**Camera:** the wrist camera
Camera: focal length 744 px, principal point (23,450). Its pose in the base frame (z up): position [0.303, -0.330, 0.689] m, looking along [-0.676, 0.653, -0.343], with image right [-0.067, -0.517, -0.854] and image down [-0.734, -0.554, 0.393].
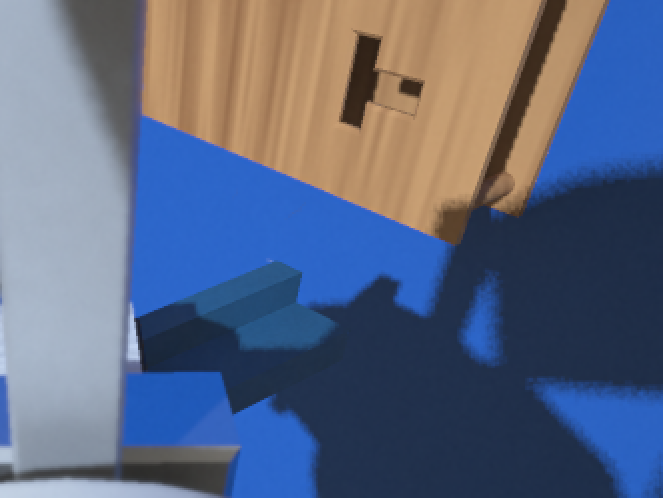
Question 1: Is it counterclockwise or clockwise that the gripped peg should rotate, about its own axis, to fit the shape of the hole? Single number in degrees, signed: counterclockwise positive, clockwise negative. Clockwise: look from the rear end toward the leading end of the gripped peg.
-1
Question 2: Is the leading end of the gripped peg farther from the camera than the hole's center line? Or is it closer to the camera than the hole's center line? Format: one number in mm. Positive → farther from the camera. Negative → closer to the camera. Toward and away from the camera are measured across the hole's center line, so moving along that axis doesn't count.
-12
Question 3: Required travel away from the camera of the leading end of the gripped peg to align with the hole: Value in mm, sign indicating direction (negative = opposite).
12
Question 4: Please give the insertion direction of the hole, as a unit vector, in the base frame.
[0.00, 0.00, -1.00]
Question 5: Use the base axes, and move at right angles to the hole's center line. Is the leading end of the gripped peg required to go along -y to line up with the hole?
No
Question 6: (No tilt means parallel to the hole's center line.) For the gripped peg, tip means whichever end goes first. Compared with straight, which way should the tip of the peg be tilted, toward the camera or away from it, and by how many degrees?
Toward the camera, 2°
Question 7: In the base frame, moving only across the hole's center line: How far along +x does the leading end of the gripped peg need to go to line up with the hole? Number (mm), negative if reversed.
22
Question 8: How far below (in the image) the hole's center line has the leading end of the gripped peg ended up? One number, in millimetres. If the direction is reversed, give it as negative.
36
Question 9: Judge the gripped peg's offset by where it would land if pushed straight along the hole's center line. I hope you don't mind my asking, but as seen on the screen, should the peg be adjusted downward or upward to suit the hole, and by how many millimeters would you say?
Upward, 36 mm
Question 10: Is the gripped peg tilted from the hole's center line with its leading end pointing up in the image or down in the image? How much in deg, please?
0°
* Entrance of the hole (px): (379,90)
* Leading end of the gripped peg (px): (306,323)
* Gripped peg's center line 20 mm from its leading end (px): (222,362)
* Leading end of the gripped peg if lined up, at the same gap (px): (200,149)
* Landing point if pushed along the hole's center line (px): (480,242)
